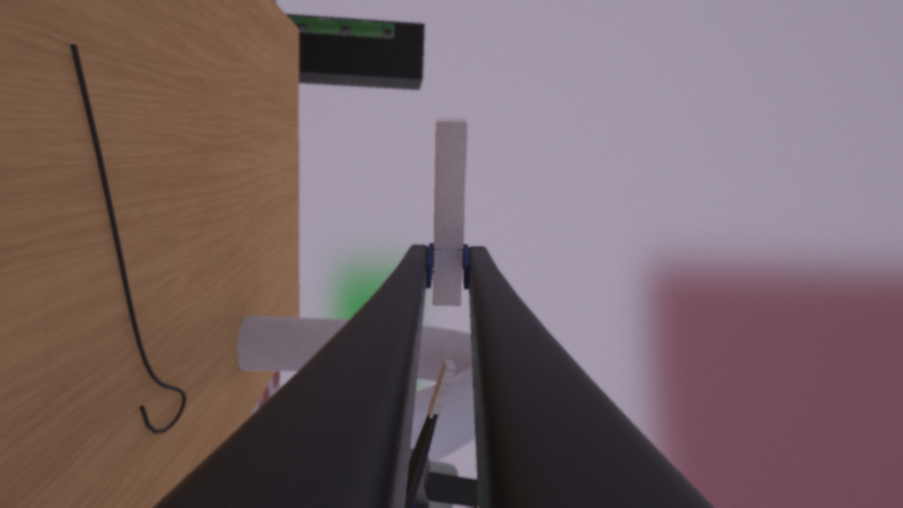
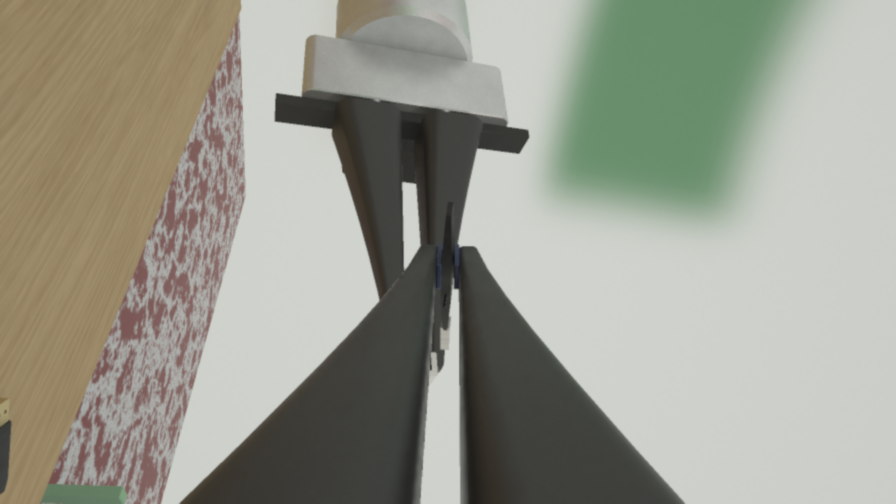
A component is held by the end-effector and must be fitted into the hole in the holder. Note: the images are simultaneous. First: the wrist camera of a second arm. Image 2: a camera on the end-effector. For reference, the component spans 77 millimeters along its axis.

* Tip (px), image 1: [450, 363]
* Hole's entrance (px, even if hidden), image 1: [447, 299]
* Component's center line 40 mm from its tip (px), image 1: [413, 474]
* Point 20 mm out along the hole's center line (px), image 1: [445, 363]
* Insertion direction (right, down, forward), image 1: [0.03, -0.94, -0.33]
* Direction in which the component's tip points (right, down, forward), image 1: [0.28, -0.91, -0.30]
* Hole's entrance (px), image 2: [426, 363]
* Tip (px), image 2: [445, 344]
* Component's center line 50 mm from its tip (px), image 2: [447, 269]
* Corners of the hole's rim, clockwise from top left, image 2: [422, 357], [430, 358], [431, 369], [422, 369]
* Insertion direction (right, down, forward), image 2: [-0.28, 0.51, 0.81]
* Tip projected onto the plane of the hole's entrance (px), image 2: [430, 365]
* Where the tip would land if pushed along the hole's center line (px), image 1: [452, 298]
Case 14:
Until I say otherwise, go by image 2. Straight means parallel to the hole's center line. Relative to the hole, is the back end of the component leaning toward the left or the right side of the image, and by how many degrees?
Toward the left side, 15 degrees
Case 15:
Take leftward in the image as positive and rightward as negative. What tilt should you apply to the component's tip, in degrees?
15°
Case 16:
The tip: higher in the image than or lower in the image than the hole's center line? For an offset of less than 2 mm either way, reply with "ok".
ok
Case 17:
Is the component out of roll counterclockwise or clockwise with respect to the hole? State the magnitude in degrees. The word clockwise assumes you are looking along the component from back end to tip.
Clockwise, 11 degrees
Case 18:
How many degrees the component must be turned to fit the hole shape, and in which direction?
11° counterclockwise
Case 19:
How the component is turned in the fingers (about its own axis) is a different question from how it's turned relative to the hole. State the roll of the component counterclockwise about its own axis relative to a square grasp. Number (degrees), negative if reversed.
-5
